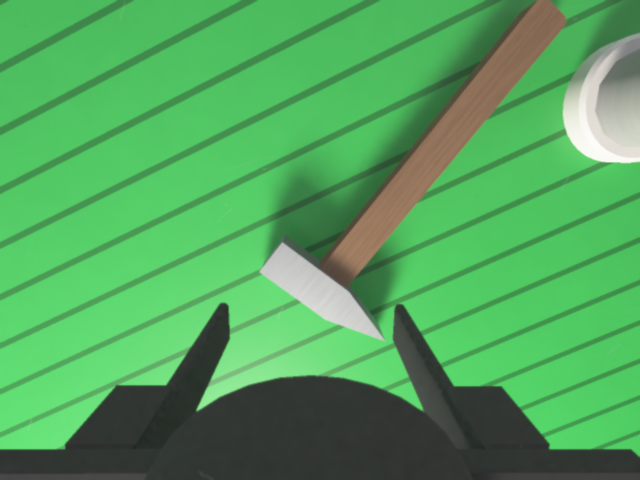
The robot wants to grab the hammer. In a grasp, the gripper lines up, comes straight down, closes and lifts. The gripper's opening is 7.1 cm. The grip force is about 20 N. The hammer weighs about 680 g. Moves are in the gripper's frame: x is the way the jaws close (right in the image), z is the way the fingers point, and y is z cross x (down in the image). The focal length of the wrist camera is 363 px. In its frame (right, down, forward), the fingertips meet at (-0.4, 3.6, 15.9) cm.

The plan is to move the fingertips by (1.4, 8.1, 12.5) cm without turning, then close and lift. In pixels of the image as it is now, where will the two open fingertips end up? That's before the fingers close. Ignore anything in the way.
(284, 346) and (371, 347)

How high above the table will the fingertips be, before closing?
2.2 cm

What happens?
The fingers miss it, and close on air.

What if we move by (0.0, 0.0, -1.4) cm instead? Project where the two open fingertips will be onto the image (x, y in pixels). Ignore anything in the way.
(222, 337) and (400, 338)

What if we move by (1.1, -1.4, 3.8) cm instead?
(266, 265) and (400, 266)

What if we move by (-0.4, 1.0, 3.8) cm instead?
(238, 308) and (369, 309)

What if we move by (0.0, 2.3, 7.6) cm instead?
(257, 303) and (366, 304)

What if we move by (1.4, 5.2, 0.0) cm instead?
(263, 425) and (415, 426)

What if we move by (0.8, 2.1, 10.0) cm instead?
(274, 287) and (372, 288)

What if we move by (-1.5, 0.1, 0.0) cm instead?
(195, 323) and (358, 324)

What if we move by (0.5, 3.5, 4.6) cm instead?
(258, 343) and (380, 343)
